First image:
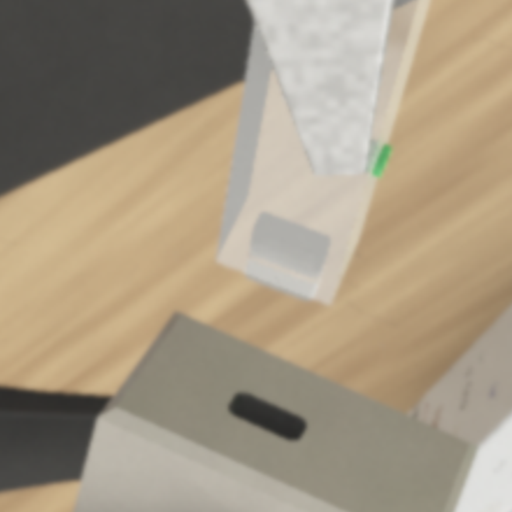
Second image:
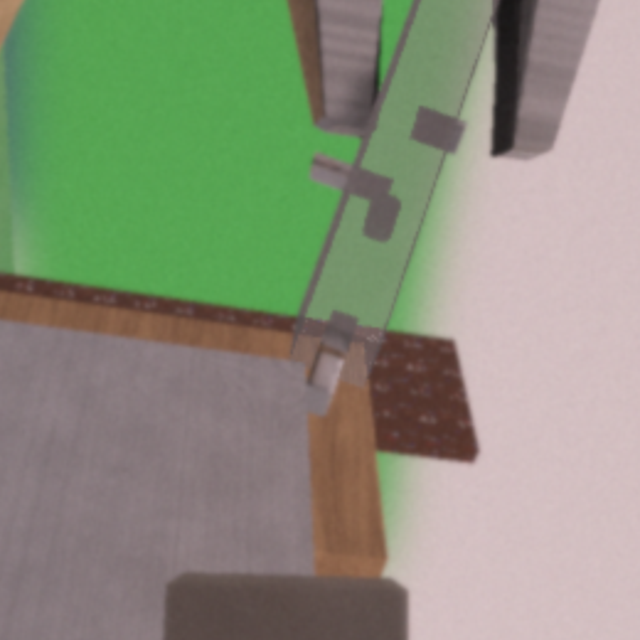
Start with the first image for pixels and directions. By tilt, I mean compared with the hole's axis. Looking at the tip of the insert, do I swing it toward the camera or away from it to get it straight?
Toward
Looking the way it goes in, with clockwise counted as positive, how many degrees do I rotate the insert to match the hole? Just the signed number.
+3
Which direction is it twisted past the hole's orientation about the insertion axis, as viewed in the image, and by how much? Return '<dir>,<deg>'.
counterclockwise,3
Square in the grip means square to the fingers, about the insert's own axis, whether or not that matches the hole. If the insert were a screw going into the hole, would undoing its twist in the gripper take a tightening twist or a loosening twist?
It would take a loosening twist of 14 degrees.
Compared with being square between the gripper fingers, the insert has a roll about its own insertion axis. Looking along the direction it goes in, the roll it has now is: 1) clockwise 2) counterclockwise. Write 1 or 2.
1
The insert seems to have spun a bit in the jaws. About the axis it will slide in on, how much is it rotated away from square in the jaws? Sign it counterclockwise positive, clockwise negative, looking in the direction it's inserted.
-14°
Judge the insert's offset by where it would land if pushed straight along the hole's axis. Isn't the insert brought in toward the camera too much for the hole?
Yes
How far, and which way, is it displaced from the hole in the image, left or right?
3.6 mm left
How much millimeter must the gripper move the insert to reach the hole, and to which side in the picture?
3.6 mm to the right
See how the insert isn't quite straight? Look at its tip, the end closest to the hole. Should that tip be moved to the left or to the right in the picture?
Left
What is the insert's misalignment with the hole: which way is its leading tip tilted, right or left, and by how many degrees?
Right, 3 degrees
